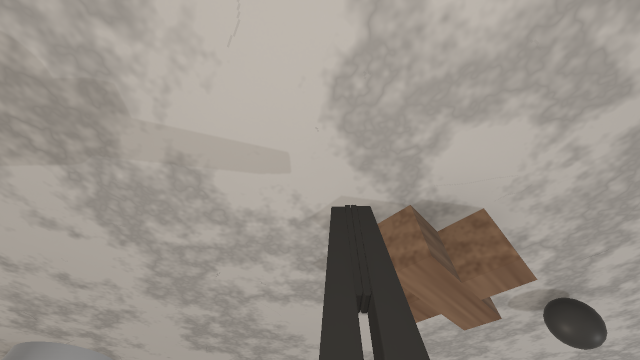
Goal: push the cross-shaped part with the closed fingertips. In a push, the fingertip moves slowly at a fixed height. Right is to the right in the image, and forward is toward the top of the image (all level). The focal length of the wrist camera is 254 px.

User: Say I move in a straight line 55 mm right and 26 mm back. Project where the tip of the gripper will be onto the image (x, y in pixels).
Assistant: [472, 257]

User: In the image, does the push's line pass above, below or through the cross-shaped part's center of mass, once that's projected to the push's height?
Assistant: Above it

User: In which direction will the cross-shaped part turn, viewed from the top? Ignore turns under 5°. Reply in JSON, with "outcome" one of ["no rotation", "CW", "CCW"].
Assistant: {"outcome": "CW"}

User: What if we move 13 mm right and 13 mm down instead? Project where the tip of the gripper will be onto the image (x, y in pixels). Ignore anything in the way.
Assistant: [377, 191]

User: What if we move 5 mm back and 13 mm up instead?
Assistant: [351, 252]
